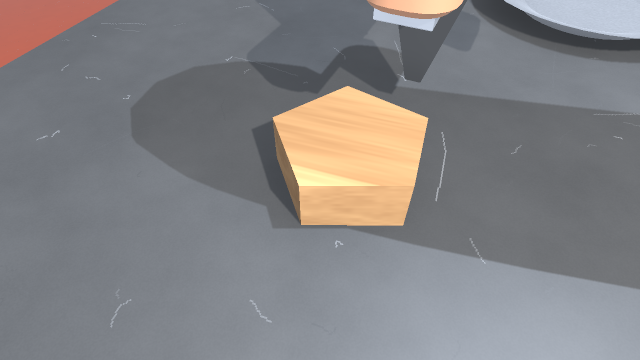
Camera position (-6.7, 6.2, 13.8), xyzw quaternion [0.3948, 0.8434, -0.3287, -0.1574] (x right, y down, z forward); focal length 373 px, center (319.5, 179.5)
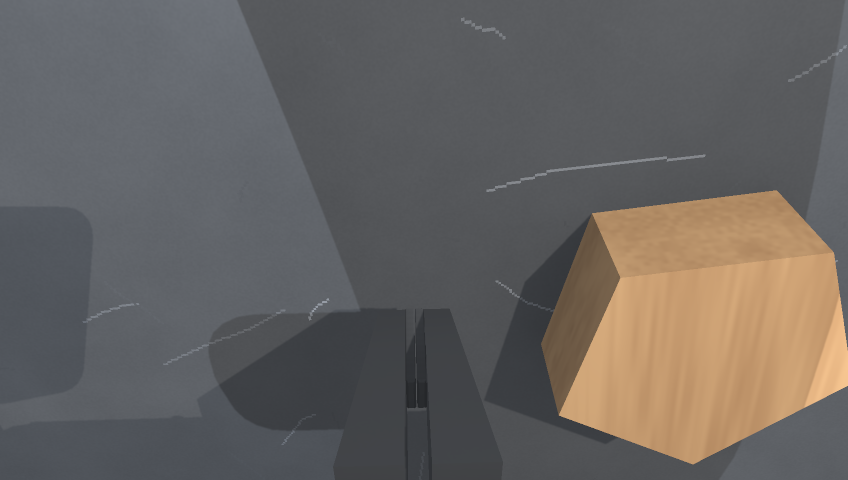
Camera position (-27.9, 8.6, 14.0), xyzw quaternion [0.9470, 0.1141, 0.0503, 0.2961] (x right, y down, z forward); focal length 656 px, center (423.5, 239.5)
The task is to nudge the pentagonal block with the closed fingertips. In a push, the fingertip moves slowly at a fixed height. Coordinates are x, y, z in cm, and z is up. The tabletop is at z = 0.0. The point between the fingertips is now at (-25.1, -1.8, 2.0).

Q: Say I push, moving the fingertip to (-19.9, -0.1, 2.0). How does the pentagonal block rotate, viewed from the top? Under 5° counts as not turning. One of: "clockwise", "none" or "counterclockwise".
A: clockwise

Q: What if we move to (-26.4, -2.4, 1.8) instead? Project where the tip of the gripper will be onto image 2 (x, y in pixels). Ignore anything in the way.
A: (359, 324)
